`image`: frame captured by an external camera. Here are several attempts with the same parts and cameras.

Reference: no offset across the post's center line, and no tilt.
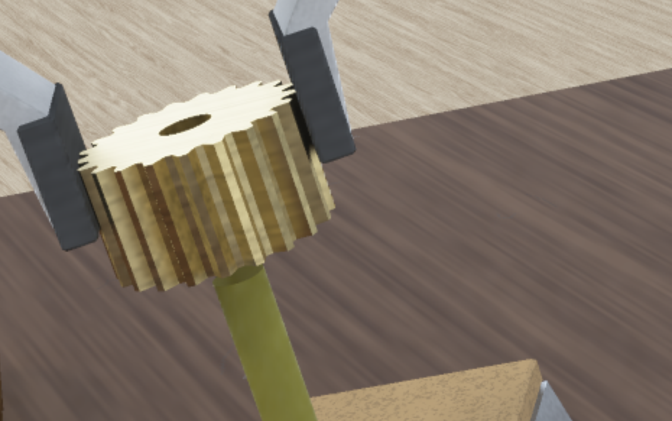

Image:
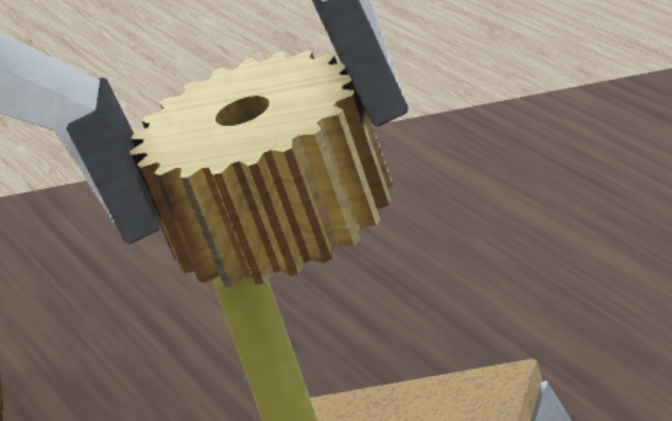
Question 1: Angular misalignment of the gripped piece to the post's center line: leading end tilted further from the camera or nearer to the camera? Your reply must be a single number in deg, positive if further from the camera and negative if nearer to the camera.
12
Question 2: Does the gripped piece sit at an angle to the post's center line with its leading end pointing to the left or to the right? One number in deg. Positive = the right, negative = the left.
2
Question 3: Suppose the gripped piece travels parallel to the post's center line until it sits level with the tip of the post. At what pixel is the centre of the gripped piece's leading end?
[295, 256]

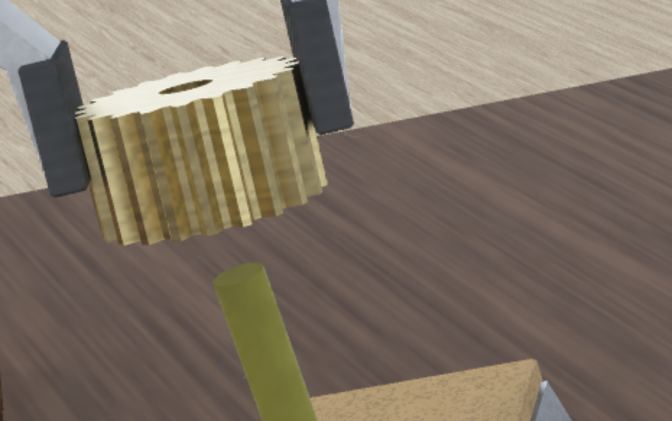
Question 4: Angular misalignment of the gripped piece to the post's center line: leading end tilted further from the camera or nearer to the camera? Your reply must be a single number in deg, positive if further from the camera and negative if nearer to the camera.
-4
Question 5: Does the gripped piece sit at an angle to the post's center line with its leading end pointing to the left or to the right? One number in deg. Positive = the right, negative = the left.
-6
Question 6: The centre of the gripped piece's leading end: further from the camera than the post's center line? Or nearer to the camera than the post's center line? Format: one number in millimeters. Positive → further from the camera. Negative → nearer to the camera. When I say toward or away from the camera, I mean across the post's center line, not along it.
0
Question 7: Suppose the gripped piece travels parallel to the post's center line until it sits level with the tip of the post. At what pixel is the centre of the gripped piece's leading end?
[238, 274]

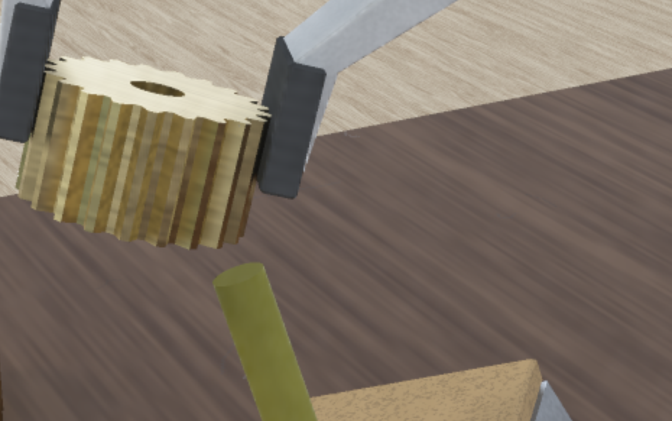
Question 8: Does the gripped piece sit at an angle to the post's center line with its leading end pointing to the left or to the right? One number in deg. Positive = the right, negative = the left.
-31
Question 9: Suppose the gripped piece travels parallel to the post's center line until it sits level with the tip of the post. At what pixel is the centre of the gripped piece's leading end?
[163, 300]

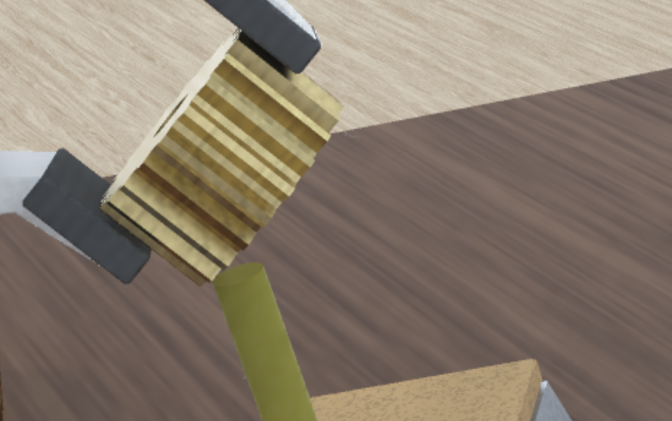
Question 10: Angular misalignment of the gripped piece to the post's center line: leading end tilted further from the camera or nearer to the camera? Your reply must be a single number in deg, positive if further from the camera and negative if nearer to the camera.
-7
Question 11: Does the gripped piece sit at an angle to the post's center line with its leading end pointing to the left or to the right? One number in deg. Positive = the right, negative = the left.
32
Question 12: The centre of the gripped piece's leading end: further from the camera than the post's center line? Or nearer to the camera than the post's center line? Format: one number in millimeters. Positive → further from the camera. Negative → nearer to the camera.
-2
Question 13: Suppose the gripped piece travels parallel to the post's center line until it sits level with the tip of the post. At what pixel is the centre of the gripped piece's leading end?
[292, 259]

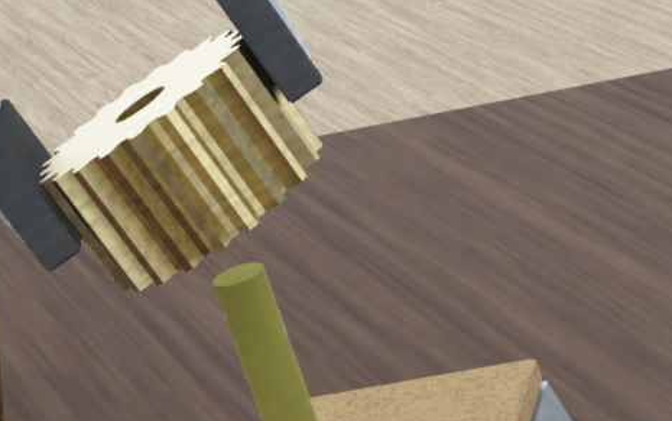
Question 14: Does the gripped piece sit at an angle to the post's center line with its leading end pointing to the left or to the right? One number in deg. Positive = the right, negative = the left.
16
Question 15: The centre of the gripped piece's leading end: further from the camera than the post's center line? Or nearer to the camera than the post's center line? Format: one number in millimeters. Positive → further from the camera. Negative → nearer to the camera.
-18
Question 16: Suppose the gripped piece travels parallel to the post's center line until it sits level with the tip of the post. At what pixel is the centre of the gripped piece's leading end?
[254, 311]

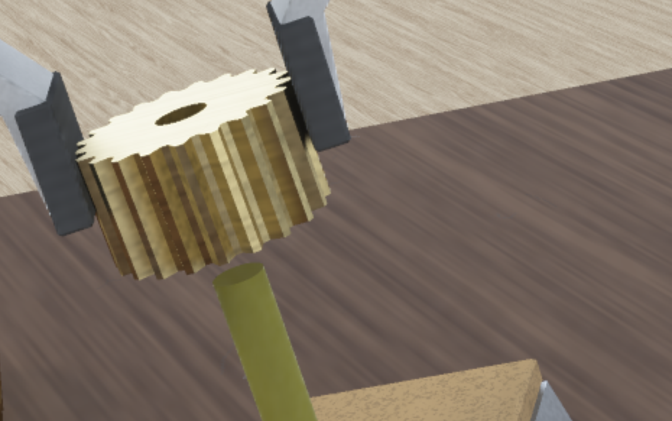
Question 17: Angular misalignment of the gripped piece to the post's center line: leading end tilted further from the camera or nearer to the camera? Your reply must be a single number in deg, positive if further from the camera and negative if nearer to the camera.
1
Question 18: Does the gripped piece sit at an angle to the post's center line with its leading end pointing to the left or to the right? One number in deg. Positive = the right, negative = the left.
1
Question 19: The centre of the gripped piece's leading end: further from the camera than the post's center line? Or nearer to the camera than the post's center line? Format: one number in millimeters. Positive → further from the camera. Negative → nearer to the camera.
3
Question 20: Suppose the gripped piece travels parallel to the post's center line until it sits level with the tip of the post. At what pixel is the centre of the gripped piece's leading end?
[237, 267]

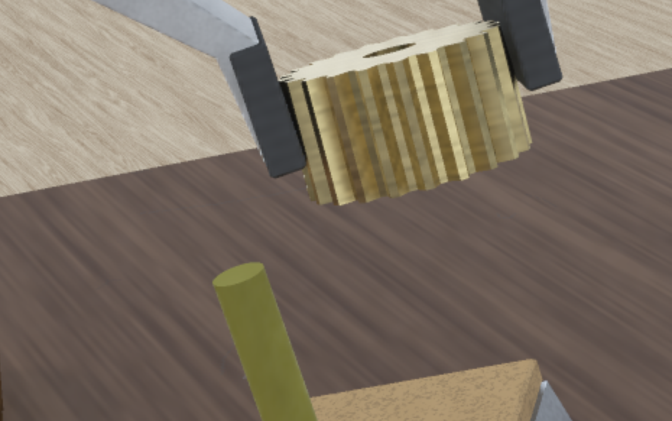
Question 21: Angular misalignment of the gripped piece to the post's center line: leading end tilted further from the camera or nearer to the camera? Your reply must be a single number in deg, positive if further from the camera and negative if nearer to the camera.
-7
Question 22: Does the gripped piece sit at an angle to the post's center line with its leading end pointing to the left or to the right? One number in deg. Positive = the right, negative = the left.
-4
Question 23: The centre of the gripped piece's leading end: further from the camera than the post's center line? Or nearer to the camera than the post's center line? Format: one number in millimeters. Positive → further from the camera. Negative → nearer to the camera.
1
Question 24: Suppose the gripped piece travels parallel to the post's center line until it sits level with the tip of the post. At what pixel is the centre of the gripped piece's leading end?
[431, 205]
